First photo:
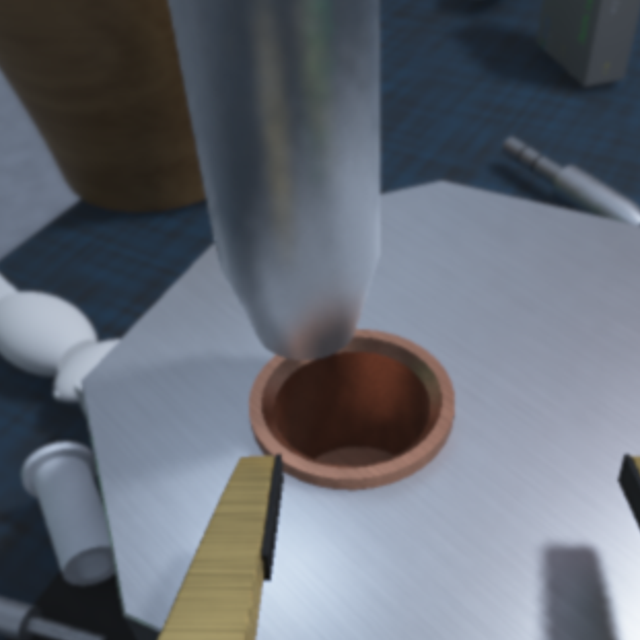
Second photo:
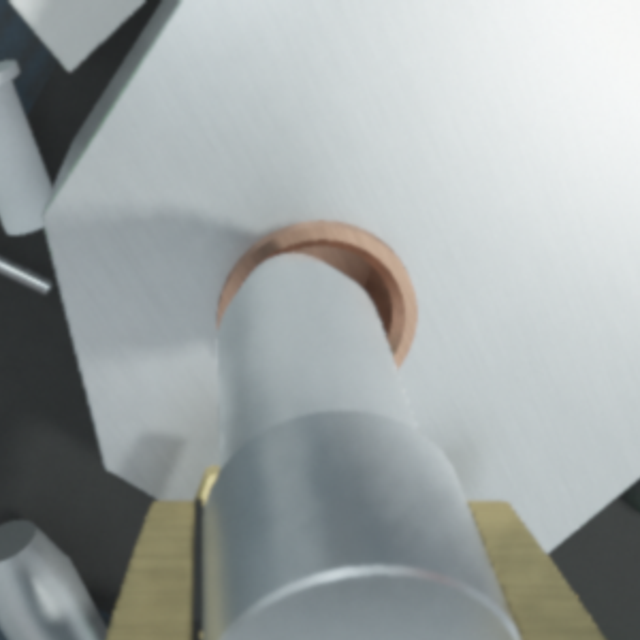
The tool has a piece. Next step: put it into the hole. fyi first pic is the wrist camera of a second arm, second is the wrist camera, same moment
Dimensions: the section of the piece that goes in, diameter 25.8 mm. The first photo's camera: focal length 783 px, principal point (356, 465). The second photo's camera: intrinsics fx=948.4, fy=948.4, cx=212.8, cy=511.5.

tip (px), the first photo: (306, 325)
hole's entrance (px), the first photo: (351, 397)
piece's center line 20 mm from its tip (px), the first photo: (296, 226)
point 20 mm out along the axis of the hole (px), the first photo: (347, 310)
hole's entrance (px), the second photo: (317, 325)
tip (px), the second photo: (291, 303)
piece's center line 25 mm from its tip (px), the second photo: (303, 372)
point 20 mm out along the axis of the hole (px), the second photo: (328, 376)
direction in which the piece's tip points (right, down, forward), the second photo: [-0.01, -0.59, 0.81]
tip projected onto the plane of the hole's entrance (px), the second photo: (286, 279)
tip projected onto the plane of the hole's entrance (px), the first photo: (310, 369)

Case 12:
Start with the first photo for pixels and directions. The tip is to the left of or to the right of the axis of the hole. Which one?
left

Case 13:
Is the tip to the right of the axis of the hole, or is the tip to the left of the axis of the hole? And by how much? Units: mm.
7.0 mm left

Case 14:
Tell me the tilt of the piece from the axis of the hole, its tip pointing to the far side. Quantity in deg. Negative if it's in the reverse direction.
0

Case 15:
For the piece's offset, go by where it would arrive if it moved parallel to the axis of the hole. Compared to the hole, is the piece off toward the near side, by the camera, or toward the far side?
Toward the far side, 8.0 mm.

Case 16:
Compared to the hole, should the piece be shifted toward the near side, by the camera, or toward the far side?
Toward the near side, 8.0 mm.
